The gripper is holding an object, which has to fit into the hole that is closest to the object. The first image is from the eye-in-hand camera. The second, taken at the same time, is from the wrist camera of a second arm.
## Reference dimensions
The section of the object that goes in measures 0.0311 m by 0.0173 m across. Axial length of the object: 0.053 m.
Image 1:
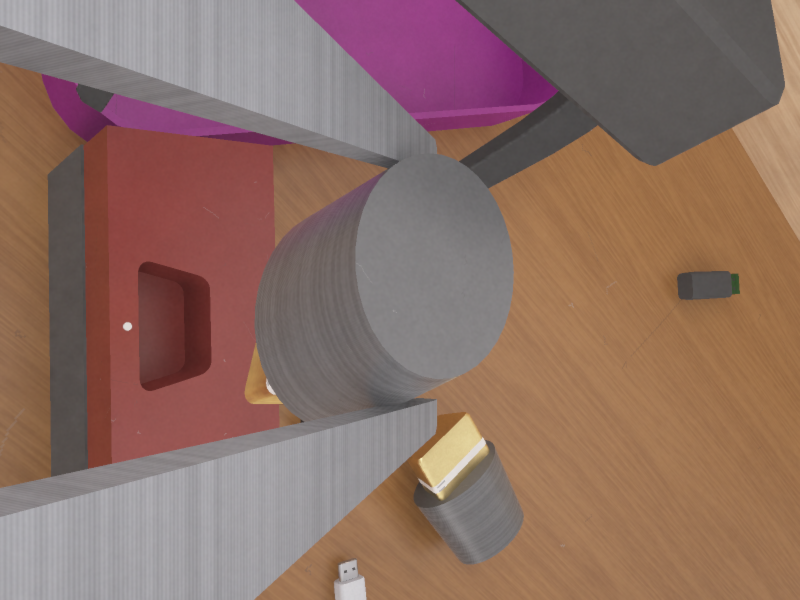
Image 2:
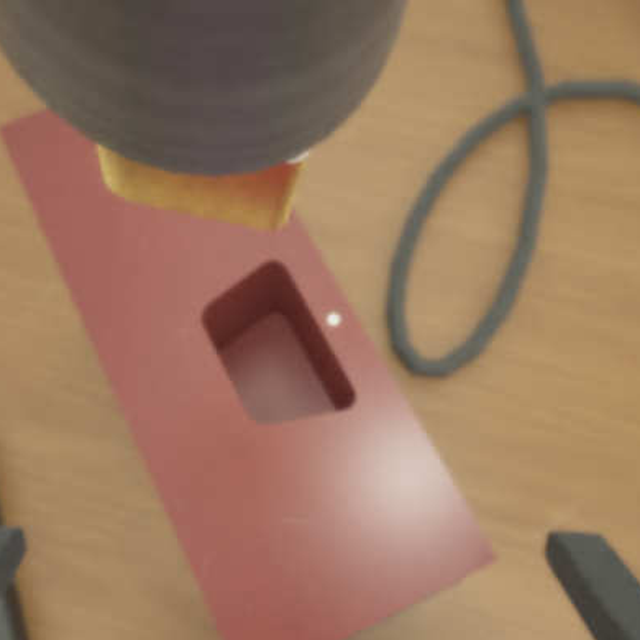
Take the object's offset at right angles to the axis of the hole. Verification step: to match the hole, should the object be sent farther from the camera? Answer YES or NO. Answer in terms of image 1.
NO
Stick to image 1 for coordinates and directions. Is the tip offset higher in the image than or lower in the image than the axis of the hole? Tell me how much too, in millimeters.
Lower, 4.4 mm
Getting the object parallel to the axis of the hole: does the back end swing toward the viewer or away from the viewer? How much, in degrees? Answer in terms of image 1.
Away, 4 degrees
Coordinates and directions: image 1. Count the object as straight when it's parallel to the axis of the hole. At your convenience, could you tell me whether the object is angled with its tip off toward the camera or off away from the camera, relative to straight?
Away
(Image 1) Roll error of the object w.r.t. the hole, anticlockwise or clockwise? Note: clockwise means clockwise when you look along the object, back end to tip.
Clockwise
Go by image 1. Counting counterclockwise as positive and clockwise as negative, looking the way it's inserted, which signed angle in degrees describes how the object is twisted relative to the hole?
-19°
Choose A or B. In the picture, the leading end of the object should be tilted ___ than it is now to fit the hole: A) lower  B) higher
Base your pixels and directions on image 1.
B
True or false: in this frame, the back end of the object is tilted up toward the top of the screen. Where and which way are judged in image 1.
True
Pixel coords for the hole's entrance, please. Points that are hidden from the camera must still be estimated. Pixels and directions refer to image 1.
(175, 325)
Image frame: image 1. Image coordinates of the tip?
(297, 338)
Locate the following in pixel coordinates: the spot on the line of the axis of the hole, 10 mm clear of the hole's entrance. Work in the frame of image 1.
(189, 324)
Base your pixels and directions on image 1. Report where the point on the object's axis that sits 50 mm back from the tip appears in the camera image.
(428, 267)
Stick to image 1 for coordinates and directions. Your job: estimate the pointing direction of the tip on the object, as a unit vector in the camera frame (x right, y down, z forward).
[-0.50, 0.25, 0.83]
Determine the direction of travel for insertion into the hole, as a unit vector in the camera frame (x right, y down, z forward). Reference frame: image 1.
[-0.57, 0.05, 0.82]
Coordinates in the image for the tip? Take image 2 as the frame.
(188, 91)
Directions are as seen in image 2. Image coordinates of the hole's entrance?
(272, 347)
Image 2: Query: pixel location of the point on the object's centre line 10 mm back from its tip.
(188, 12)
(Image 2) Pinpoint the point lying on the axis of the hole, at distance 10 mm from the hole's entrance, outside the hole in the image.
(271, 319)
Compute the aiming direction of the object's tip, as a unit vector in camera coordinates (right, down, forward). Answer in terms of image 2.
[-0.15, 0.15, 0.98]
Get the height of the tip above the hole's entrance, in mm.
54.9 mm
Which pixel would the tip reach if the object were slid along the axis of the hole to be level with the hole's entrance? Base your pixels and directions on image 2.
(231, 341)
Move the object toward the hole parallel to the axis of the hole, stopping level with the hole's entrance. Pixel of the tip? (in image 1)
(199, 341)
